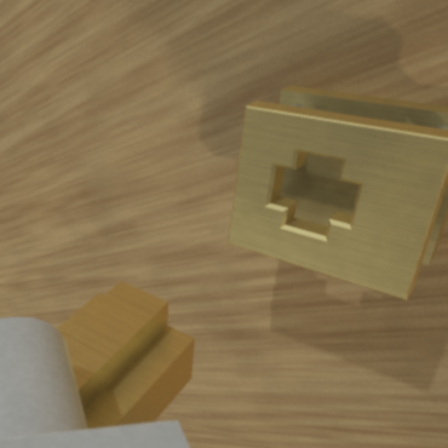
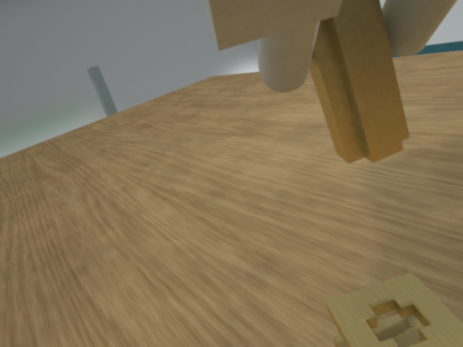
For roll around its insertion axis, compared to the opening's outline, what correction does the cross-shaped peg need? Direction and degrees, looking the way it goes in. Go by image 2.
Counterclockwise 2°
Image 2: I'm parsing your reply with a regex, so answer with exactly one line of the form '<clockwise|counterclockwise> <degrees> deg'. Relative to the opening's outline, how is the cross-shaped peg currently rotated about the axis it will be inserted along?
clockwise 2 deg
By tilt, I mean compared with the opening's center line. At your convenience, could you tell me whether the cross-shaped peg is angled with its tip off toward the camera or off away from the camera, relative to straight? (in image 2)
Away
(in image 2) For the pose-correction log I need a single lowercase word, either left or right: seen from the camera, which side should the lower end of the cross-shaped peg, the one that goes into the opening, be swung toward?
left
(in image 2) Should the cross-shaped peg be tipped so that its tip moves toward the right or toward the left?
Its tip should move toward the left.
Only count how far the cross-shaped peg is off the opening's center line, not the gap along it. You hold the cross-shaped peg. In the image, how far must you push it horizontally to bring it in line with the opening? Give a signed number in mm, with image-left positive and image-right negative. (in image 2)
-1.0 mm
